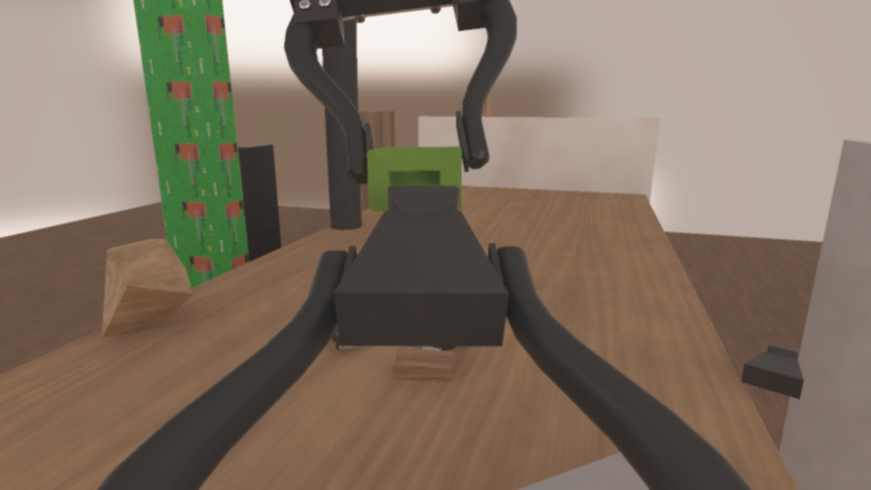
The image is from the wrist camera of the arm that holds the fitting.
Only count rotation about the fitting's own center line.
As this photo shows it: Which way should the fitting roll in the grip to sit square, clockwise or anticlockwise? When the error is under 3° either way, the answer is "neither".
neither

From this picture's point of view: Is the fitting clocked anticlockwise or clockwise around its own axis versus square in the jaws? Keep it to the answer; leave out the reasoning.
Clockwise

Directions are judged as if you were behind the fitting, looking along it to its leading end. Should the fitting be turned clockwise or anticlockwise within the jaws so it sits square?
Anticlockwise
